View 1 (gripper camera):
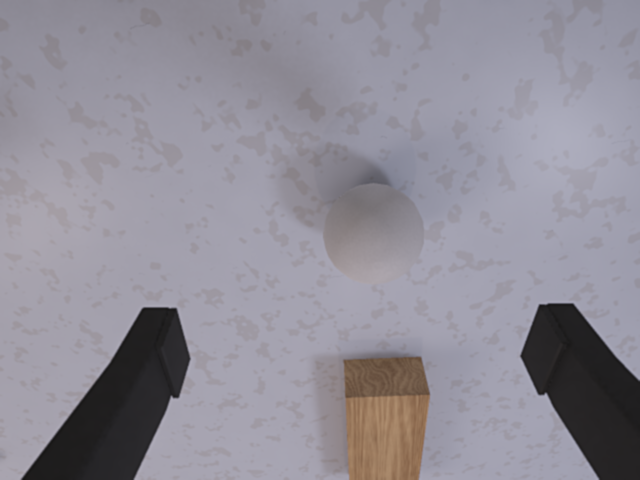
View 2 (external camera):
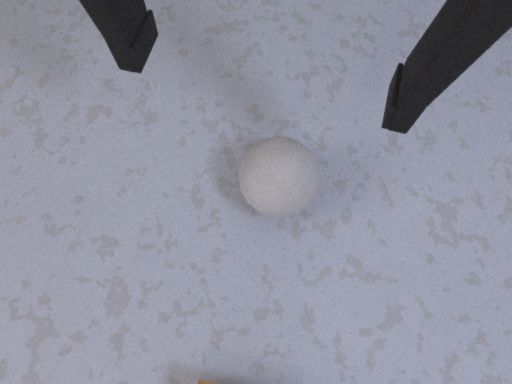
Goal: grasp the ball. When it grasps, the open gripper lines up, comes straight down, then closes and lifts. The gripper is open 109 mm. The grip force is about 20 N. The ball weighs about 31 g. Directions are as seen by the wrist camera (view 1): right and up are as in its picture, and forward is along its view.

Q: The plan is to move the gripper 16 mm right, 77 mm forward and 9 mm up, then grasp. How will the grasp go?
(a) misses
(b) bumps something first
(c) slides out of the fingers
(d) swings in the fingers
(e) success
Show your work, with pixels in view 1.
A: Open fingertips: [264, 283] and [486, 281]
Their height above the table: 26 mm
Way in: clear.
The fingers overlap it by 15 mm from their tips.
They meet a corner or a slope.
That's too steep for friction to hold.
Answer: c

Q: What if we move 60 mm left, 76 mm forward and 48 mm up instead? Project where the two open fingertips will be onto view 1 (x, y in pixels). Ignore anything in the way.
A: [108, 202] and [331, 200]

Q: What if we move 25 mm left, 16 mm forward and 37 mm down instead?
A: [128, 430] and [437, 427]

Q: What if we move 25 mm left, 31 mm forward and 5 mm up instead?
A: [144, 303] and [425, 300]

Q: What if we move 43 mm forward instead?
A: [215, 312] and [480, 310]

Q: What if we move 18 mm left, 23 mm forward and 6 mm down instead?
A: [154, 337] and [449, 334]

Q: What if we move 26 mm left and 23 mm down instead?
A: [102, 407] and [445, 404]

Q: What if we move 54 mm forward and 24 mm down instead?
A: [220, 361] and [469, 359]
